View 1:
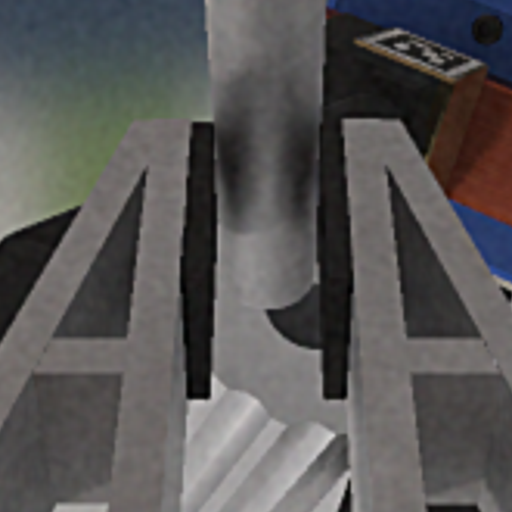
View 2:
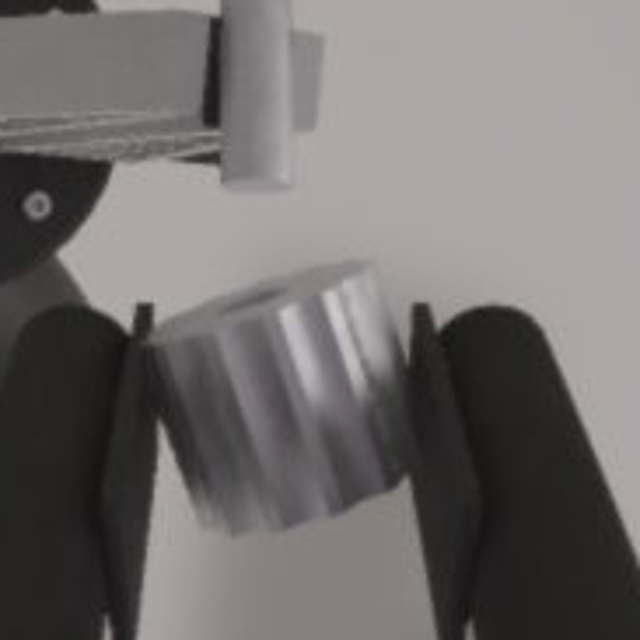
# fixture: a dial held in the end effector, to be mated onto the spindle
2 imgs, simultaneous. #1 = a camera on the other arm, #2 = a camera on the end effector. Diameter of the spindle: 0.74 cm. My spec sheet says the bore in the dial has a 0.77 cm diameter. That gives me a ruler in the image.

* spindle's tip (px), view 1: x=268, y=270
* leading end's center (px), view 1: x=304, y=312
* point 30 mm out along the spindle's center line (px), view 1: x=269, y=458
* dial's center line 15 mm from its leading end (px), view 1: x=240, y=399
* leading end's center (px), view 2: x=253, y=300
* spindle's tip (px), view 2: x=256, y=186
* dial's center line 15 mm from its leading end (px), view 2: x=302, y=445
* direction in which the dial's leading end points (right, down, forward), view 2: [-0.32, -0.94, -0.15]
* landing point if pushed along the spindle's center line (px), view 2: x=253, y=175
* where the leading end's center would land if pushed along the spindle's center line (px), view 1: x=307, y=225

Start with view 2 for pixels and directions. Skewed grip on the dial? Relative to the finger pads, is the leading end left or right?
left

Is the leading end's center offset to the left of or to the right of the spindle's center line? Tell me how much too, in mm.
left, 0.3 mm

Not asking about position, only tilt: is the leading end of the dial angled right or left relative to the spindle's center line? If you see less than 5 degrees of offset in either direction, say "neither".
left

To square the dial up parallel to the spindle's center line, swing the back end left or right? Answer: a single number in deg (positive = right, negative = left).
-19

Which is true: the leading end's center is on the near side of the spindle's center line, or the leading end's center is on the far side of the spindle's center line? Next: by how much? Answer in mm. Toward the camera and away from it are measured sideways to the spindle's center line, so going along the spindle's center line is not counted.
near side, 5.5 mm

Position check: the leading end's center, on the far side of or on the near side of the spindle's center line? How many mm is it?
near side, 5.5 mm

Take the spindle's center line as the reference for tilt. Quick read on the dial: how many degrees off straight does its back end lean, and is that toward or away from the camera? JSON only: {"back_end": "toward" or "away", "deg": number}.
{"back_end": "away", "deg": 14}

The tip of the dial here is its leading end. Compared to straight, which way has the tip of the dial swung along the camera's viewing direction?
Toward the camera
